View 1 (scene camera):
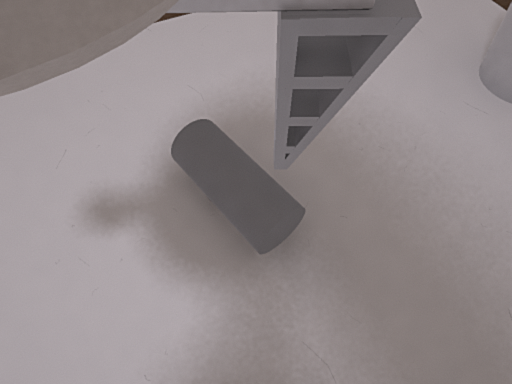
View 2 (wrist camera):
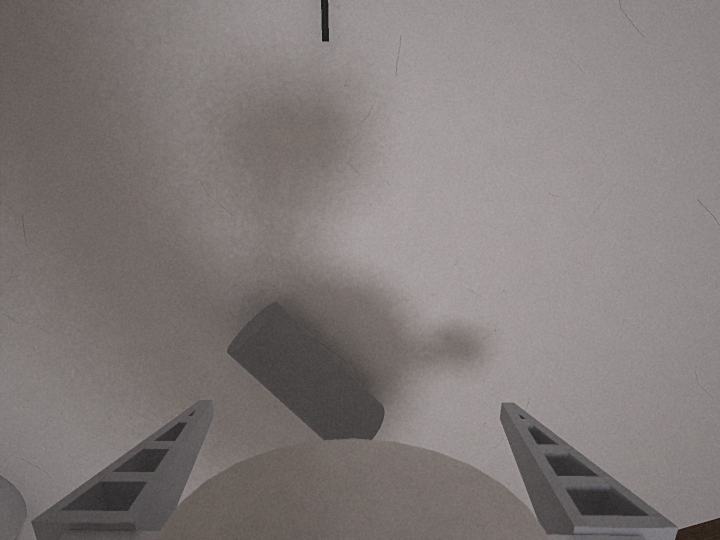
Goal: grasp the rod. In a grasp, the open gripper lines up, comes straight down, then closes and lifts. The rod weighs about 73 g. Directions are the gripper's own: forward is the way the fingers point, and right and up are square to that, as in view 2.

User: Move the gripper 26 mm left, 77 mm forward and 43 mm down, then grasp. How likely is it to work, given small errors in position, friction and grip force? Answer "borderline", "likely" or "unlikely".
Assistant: borderline

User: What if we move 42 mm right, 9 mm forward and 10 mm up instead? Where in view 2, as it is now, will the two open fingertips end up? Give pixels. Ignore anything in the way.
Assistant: (340, 366) and (618, 369)

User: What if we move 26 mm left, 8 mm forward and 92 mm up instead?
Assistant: (93, 111) and (435, 114)

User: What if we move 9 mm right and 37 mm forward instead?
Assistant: (263, 351) and (495, 353)
